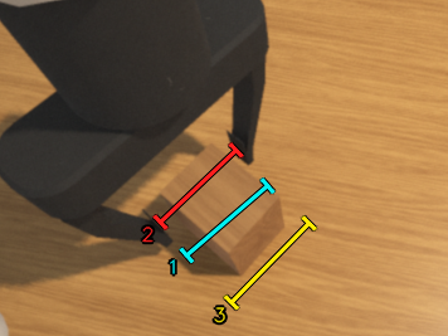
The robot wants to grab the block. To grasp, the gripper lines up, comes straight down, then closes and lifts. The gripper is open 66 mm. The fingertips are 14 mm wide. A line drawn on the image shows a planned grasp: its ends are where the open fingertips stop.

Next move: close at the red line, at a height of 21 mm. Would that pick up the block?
Yes.
